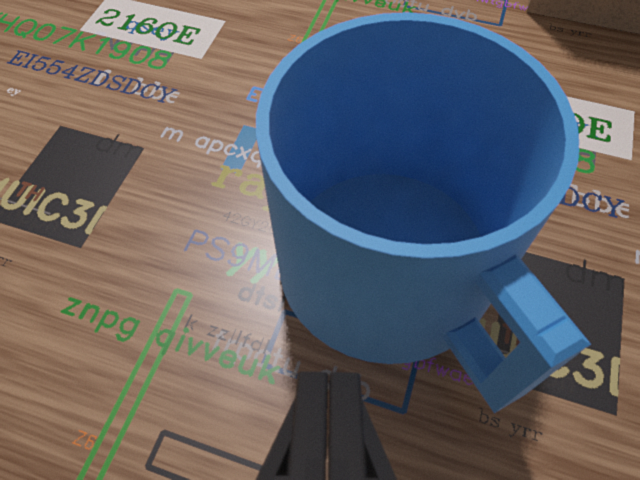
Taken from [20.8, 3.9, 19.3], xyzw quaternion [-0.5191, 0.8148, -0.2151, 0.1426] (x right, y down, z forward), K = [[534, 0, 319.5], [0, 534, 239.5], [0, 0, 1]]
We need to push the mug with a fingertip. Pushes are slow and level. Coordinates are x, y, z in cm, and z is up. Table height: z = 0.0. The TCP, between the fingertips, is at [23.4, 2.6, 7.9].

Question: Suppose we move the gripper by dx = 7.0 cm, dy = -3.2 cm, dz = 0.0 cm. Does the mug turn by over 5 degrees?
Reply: Yes

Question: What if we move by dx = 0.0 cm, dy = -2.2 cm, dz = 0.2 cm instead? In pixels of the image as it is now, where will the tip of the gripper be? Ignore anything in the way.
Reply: [417, 345]

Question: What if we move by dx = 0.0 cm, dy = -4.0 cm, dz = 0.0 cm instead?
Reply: [488, 315]

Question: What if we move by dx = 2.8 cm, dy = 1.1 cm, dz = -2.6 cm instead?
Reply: [247, 339]

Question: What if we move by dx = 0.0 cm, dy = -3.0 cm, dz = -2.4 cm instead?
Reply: [429, 366]
